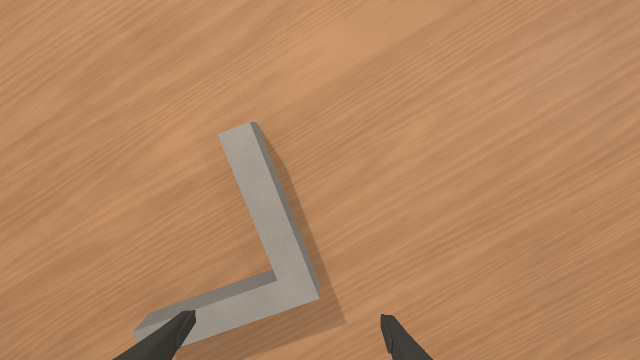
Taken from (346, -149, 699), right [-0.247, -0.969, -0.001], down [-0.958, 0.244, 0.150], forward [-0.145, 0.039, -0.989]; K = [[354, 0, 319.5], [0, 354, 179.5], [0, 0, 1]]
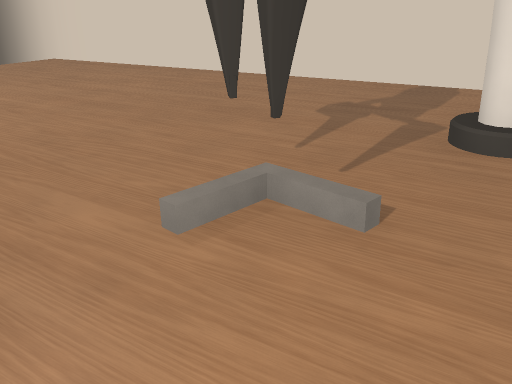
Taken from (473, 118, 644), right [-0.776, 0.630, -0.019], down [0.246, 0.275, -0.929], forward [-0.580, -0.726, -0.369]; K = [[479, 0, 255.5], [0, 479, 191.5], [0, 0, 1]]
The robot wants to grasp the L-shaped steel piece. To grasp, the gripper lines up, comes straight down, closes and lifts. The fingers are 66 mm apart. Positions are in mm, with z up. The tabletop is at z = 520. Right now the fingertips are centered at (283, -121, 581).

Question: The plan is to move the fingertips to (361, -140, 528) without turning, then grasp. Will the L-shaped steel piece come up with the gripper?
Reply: No.
